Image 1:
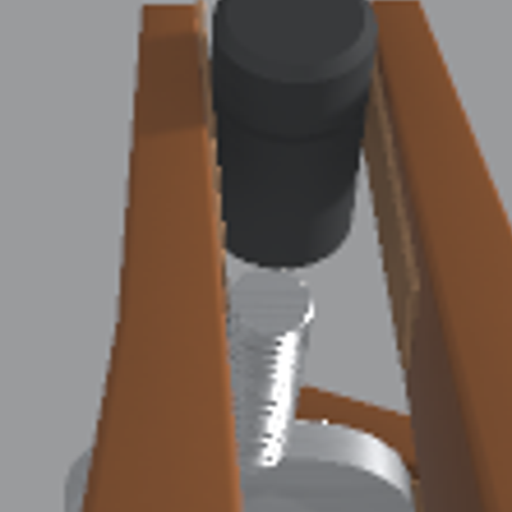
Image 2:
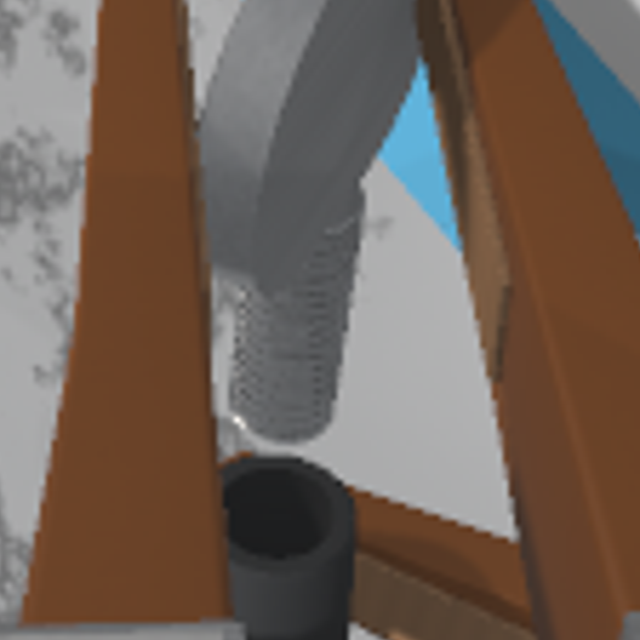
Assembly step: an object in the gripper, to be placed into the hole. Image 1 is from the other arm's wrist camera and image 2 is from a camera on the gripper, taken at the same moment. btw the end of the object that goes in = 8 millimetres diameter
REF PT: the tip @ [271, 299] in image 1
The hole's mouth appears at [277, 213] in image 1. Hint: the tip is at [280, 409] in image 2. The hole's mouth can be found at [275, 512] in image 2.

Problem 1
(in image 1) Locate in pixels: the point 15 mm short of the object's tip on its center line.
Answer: [255, 401]
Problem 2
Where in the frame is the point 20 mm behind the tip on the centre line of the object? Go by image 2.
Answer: [307, 208]
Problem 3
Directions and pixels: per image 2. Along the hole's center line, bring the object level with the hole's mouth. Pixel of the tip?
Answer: [275, 514]
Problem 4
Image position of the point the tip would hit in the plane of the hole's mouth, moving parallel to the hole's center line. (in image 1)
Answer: [279, 214]
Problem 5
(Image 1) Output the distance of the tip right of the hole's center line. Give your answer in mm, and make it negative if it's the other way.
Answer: 0
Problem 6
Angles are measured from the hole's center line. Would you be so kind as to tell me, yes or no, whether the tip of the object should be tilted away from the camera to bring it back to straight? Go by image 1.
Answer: No
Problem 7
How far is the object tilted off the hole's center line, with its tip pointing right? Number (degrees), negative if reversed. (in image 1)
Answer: 3
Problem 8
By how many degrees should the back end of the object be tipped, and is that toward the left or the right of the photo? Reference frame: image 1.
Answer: 3°, toward the right.
